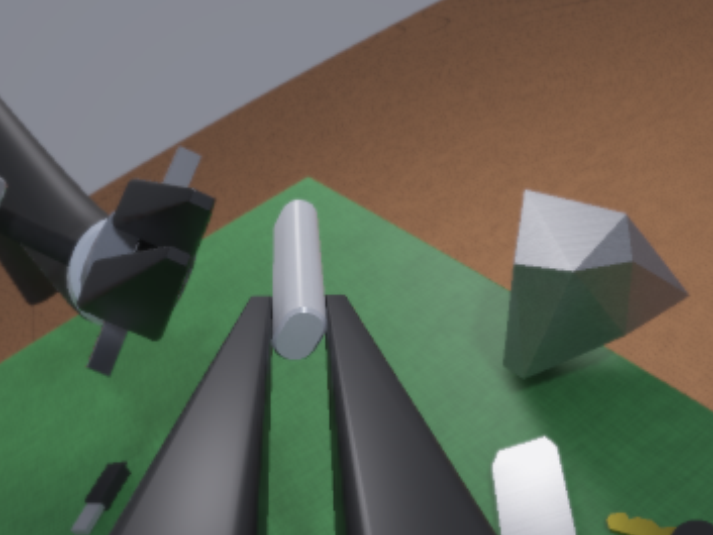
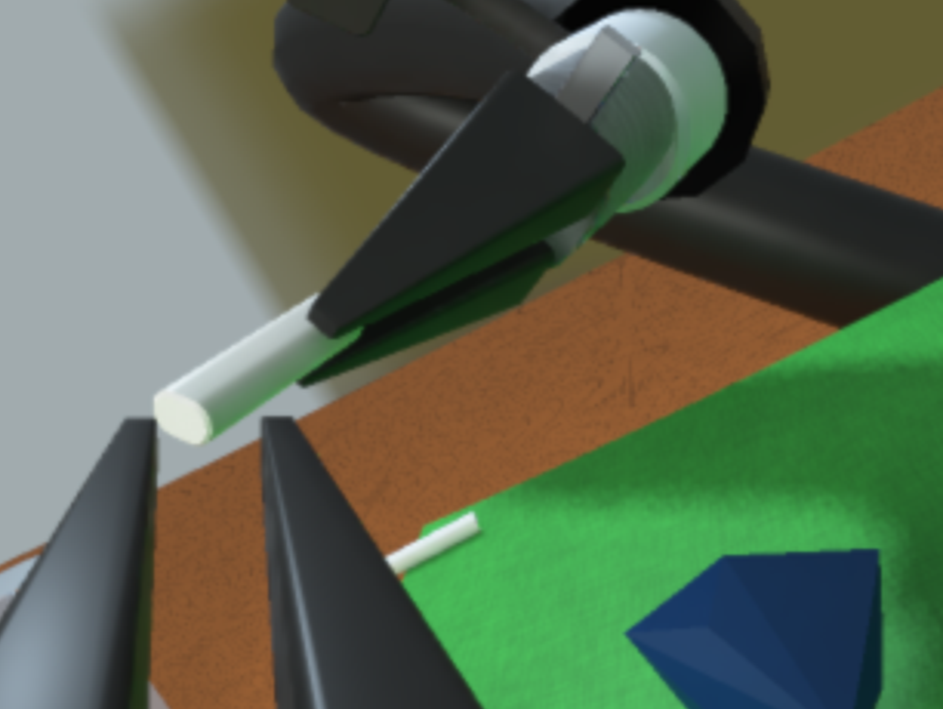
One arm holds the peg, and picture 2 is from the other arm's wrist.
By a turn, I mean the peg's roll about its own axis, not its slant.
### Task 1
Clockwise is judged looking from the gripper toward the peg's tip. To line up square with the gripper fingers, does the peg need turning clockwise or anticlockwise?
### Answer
Anticlockwise
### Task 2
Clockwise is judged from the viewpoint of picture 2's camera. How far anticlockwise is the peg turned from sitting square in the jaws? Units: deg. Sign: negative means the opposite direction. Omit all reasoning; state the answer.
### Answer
+26.3
